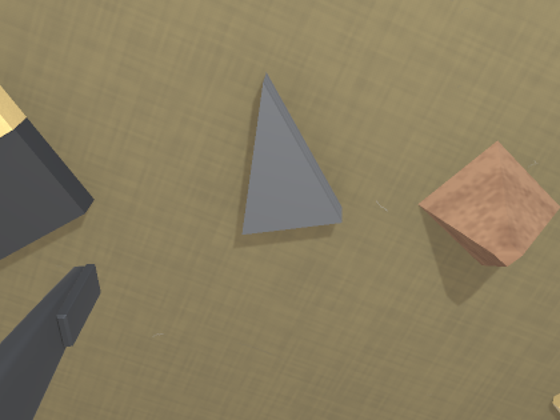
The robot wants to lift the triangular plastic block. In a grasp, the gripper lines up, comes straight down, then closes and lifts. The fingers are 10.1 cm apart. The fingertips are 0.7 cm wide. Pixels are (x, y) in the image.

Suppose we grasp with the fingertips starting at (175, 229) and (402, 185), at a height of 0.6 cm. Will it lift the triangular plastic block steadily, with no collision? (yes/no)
yes
